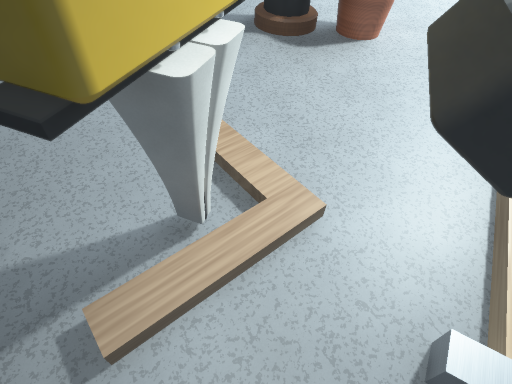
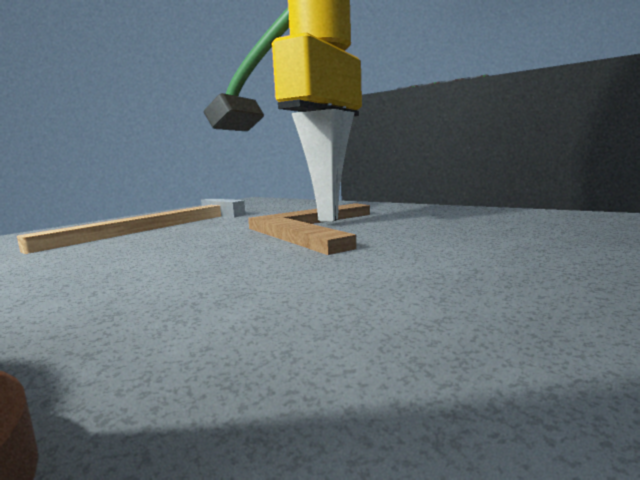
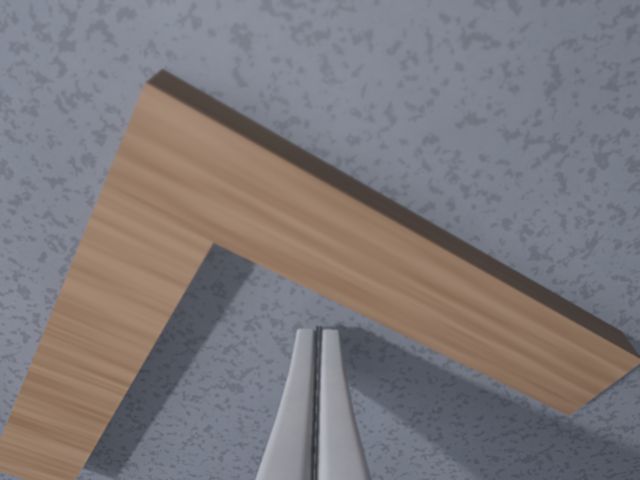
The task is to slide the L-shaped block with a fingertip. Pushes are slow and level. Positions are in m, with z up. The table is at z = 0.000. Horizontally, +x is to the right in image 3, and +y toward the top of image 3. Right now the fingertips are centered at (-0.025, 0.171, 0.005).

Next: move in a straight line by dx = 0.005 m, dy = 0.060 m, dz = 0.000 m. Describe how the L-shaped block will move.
It slides, and turns counterclockwise by about 20° (seen from above).

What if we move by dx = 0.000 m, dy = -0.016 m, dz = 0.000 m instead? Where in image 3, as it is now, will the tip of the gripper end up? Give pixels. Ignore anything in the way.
(318, 386)
